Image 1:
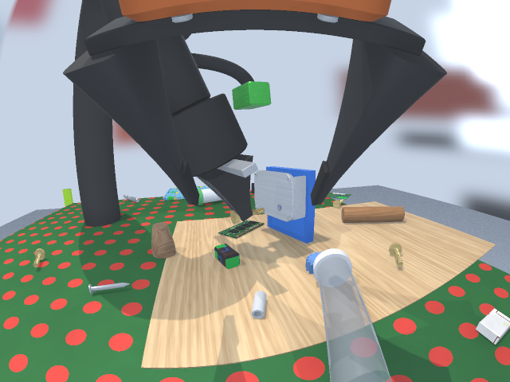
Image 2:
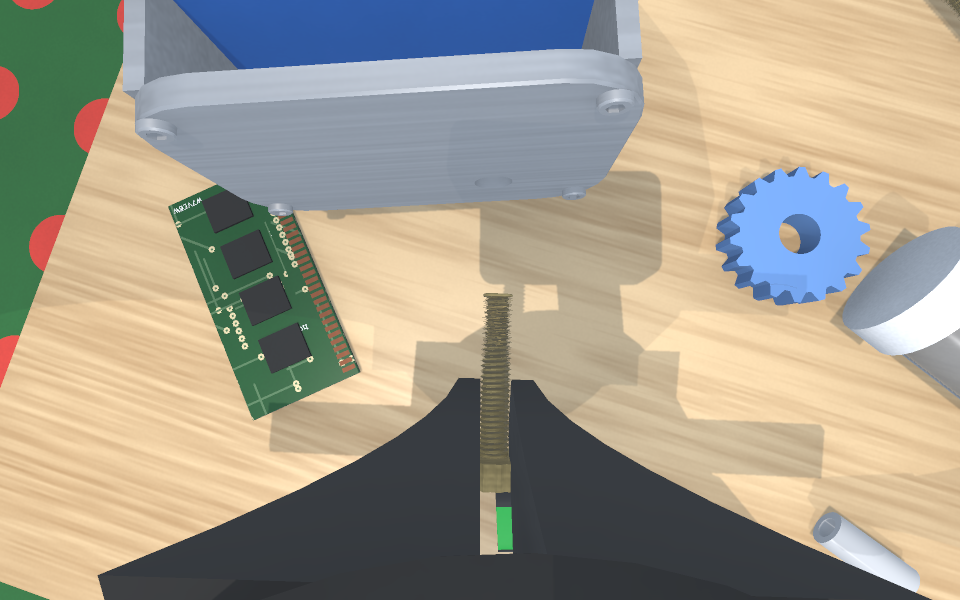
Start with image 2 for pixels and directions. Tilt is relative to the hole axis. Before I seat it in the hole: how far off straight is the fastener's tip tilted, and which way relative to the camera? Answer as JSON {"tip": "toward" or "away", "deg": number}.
{"tip": "toward", "deg": 3}
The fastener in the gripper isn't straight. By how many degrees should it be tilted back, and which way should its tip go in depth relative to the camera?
3°, tip away from the camera
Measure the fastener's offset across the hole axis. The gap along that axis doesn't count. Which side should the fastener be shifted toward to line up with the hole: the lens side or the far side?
the far side
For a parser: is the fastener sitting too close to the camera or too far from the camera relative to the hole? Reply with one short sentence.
It is too close to the camera.
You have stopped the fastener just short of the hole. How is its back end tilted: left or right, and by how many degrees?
Left, 5°
